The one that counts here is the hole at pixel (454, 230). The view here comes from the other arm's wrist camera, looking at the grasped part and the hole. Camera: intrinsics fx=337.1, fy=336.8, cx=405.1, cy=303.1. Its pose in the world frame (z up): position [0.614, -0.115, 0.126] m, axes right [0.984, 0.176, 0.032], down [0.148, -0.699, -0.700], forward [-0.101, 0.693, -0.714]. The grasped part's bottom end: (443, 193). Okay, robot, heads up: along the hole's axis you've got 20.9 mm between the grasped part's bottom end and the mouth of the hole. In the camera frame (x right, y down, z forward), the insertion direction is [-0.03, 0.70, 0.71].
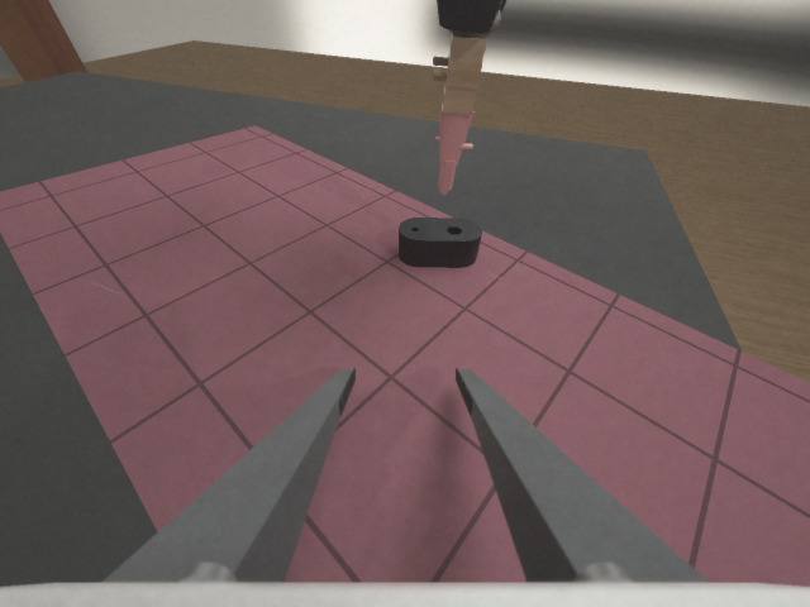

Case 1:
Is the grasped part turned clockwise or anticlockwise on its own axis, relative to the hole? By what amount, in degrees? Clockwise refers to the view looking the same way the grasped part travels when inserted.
Unclear from this view: probably between 38.0° clockwise and 2.0° anticlockwise. A closer look or another angle would help.
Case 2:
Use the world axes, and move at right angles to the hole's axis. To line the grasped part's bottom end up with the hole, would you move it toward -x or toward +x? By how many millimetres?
+x, 8 mm
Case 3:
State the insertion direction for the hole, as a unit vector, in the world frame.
[0.00, 0.00, -1.00]
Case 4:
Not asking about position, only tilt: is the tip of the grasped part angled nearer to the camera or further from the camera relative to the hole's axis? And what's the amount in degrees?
further, 0.3°
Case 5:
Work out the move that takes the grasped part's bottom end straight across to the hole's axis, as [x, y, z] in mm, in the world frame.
[8.4, -0.8, 0.0]
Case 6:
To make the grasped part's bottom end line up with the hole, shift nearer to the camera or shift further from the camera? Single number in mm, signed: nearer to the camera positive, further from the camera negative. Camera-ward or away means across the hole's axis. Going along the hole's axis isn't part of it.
1
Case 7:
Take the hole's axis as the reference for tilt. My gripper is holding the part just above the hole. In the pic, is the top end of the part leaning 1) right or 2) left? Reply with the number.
1
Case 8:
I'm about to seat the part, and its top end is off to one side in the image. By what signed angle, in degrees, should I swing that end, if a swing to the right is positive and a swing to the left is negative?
-1.9°
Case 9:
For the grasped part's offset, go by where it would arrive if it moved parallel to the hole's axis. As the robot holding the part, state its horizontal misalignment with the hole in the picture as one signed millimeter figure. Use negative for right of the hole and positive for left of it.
+8 mm
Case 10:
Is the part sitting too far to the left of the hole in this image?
Yes
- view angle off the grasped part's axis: 62.6°
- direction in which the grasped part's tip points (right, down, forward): [-0.06, 0.69, 0.72]
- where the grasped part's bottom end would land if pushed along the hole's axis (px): (439, 227)
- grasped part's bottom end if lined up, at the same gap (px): (459, 196)
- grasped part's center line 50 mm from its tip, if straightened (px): (457, 83)
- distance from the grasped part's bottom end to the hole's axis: 8 mm
